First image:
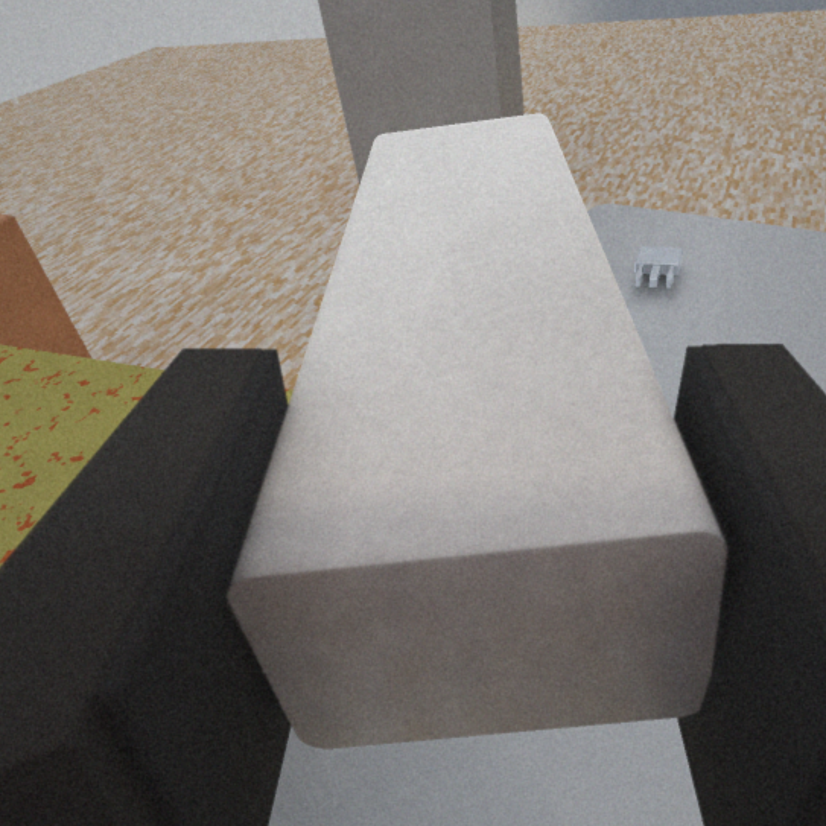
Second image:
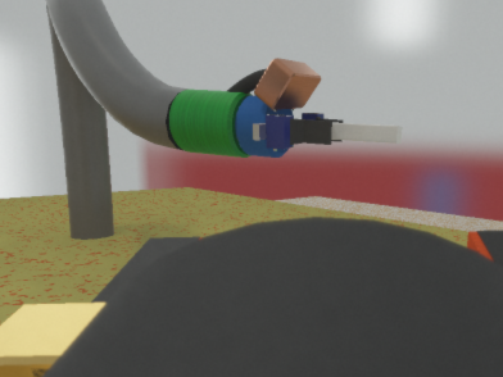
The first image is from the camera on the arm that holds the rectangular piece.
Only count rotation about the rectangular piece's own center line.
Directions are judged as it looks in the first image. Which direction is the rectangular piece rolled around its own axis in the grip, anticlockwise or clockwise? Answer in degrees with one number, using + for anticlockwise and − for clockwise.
6.3
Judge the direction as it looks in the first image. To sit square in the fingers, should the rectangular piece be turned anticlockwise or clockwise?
Clockwise
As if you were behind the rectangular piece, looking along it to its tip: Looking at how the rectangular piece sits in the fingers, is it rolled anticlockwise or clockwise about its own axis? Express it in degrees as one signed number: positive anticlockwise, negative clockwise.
6.3
